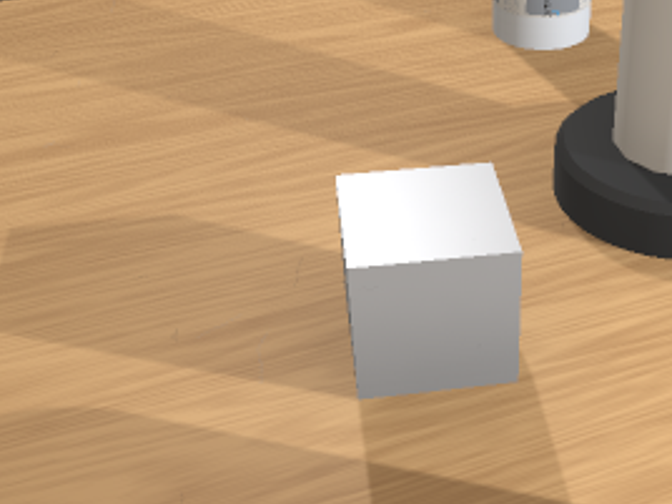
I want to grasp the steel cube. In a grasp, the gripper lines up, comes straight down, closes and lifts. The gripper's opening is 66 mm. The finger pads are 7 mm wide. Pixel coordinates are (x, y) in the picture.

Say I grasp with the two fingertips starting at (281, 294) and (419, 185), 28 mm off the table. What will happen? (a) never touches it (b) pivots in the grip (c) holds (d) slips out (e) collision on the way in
d
